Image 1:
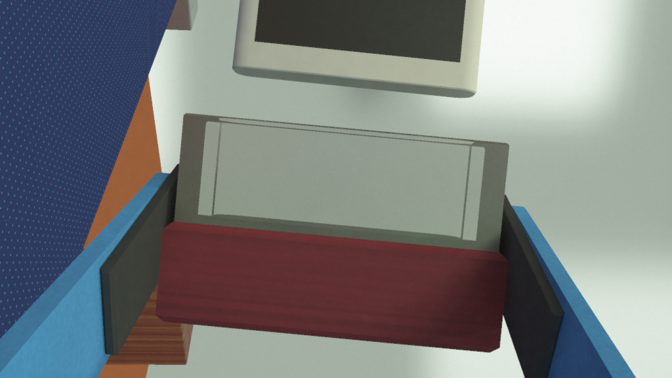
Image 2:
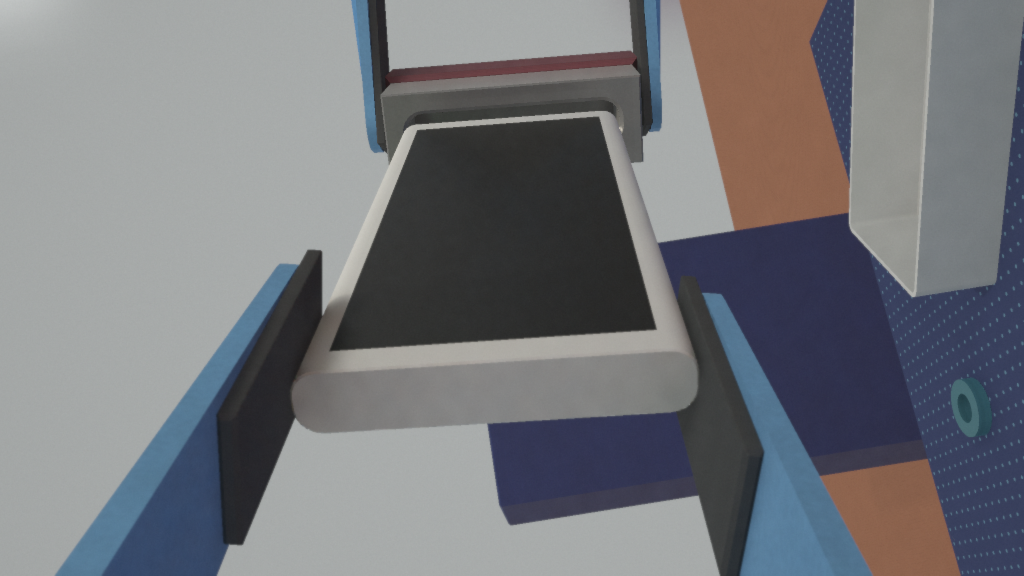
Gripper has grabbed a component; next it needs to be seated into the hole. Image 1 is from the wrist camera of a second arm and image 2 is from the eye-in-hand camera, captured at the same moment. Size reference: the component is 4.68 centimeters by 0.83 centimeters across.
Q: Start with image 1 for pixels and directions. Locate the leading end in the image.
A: (353, 83)
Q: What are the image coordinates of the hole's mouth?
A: (346, 131)
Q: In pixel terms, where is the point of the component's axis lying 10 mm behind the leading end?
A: (359, 32)
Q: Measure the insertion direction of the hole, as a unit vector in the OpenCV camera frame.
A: [-0.09, 1.00, 0.02]
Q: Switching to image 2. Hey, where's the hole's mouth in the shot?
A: (513, 129)
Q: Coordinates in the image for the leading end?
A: (509, 136)
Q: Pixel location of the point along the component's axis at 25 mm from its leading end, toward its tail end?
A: (507, 169)
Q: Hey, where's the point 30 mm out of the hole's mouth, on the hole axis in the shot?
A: (511, 156)
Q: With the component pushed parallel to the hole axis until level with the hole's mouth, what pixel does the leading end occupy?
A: (510, 128)
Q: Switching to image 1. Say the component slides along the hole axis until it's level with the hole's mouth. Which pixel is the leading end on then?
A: (349, 131)
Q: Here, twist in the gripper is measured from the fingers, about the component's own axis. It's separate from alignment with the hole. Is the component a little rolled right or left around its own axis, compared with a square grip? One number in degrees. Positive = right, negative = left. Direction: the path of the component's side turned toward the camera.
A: 9
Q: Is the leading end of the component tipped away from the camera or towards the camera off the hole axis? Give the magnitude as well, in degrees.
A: 4 degrees towards
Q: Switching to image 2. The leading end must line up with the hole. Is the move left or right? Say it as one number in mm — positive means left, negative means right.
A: -0.6
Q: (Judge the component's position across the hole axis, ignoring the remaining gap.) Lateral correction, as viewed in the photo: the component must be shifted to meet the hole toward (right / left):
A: Right
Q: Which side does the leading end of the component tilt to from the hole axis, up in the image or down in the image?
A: Up
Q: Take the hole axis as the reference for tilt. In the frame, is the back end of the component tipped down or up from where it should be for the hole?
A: down
